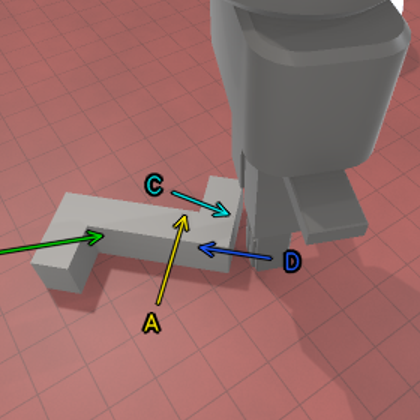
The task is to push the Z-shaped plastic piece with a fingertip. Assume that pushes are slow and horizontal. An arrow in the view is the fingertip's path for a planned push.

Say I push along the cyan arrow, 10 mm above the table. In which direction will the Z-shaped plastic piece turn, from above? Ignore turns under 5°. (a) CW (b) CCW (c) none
a
